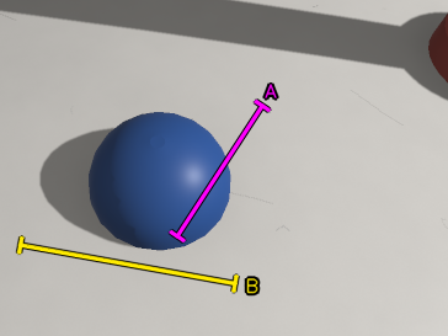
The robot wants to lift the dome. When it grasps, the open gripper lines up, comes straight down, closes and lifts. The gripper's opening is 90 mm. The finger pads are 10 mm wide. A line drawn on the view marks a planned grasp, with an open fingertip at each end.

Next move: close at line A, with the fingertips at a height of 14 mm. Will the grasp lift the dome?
No
